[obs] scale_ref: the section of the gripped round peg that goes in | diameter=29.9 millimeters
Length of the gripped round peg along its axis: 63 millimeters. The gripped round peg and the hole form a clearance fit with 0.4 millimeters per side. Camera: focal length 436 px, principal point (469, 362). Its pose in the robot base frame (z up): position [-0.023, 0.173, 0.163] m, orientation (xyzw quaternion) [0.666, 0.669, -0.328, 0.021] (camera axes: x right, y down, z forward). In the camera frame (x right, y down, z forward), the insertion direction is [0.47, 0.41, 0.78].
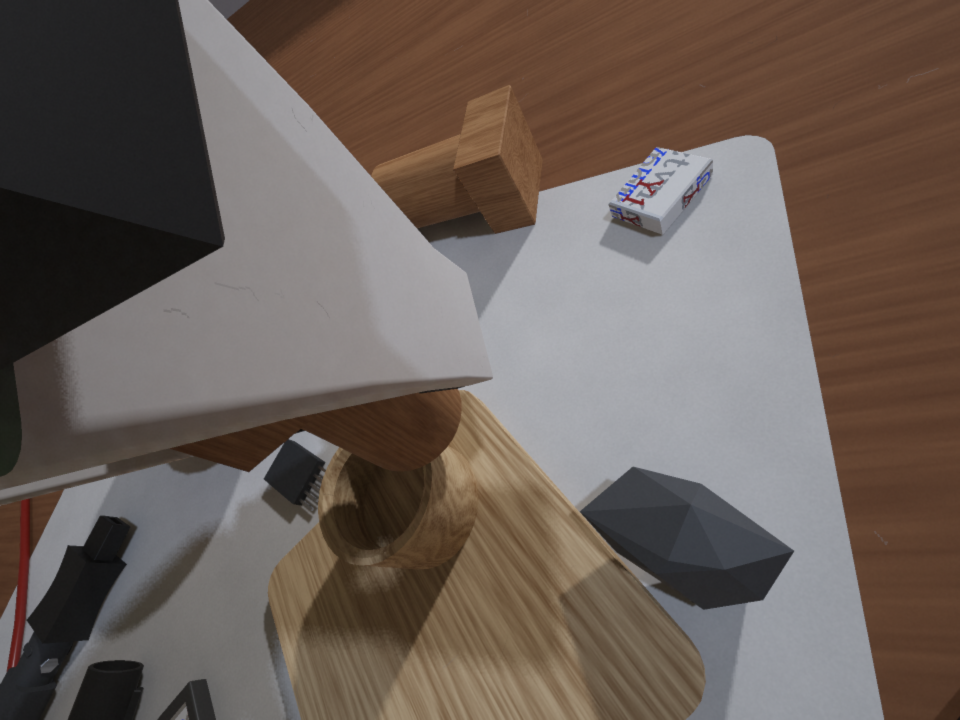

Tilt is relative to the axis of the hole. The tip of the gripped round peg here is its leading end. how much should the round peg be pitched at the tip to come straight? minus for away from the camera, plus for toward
+9°
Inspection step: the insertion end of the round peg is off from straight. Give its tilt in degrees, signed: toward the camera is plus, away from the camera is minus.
-9°
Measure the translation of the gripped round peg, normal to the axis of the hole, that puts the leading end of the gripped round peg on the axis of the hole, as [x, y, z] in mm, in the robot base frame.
[18.2, -12.0, 0.0]
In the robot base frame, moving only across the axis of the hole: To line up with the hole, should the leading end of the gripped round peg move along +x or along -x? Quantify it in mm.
18.2 mm +x
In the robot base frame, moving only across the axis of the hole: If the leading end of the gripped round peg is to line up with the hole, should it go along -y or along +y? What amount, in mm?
12.0 mm -y
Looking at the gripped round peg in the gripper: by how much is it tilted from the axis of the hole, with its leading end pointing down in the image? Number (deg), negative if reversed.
4
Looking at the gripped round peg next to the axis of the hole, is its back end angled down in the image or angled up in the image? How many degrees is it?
4° up
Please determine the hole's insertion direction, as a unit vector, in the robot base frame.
[0.00, 0.00, -1.00]
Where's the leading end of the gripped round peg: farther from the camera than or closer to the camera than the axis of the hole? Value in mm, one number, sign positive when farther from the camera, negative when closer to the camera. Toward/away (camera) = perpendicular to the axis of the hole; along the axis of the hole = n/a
-6.0
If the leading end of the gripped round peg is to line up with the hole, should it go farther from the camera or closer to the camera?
farther
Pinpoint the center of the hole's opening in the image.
(371, 487)
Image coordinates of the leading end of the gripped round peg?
(407, 414)
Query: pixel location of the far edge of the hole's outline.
(335, 469)
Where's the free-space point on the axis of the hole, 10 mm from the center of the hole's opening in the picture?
(346, 480)
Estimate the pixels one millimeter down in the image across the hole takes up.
3.9
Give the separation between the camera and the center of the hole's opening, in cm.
12.4 cm
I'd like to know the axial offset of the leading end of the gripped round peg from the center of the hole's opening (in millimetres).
5.4
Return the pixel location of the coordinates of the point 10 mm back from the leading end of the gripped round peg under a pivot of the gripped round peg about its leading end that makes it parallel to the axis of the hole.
(384, 401)
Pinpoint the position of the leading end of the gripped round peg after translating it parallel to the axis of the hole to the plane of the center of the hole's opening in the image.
(419, 420)
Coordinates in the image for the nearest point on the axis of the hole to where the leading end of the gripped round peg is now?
(358, 483)
